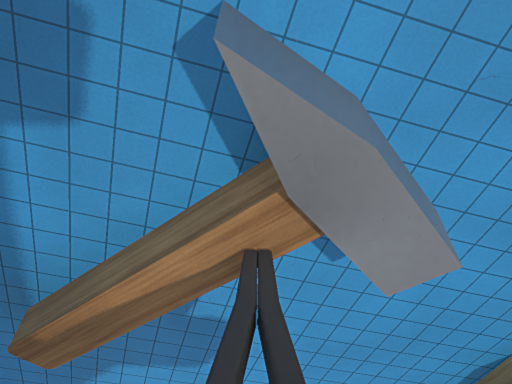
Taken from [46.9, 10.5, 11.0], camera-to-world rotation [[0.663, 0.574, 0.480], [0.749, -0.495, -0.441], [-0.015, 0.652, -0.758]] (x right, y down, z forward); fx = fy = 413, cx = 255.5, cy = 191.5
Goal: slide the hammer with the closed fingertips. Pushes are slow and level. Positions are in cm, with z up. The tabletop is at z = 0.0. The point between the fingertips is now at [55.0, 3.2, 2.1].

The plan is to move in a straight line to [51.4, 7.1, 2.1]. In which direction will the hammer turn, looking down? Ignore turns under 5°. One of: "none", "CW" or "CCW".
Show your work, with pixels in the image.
The push goes from [257, 264] to [280, 129].
In the image, it goes mostly up.
The center of mass is at [329, 192]. Projected to the push's height, it's at [332, 209].
The push's line passes left of the center of mass.
Pushing up, left of the center of mass, turns it clockwise.
Answer: CW
